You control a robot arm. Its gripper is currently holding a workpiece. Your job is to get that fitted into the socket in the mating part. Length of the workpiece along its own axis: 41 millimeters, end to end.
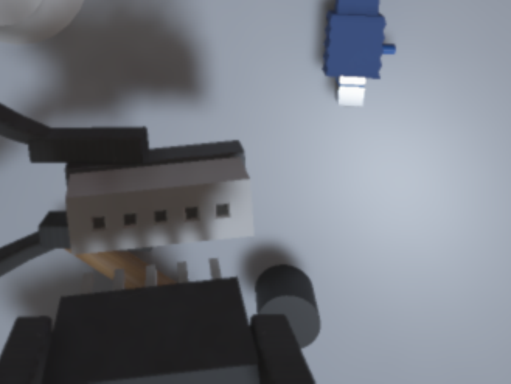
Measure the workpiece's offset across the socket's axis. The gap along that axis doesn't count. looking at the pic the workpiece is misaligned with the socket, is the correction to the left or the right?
to the right
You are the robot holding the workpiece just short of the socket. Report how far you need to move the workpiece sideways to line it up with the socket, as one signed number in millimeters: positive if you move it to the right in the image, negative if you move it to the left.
+3.7 mm
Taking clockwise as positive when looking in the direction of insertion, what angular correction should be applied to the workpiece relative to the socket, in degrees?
2°
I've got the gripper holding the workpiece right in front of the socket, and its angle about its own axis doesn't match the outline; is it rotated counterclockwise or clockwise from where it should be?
It's rotated 2° counterclockwise from where it should be.
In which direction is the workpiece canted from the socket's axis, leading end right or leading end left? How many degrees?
2° right
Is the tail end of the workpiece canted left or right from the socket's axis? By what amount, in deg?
2° left
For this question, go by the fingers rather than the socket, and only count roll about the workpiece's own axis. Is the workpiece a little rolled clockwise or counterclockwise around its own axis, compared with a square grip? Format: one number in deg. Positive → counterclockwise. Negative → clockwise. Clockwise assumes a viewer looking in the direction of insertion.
7
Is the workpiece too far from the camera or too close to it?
Too far from the camera, by 11.7 mm.
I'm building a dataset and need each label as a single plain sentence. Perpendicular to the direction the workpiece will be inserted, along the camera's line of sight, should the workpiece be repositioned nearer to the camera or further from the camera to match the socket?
It should be repositioned nearer to the camera.
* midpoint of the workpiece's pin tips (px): (150, 269)
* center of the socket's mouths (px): (160, 217)
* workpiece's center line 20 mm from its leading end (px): (151, 322)
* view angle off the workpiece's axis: 32°
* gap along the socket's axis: 4.3 mm
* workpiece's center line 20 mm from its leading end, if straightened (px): (154, 321)
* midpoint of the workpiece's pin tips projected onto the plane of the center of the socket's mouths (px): (150, 260)
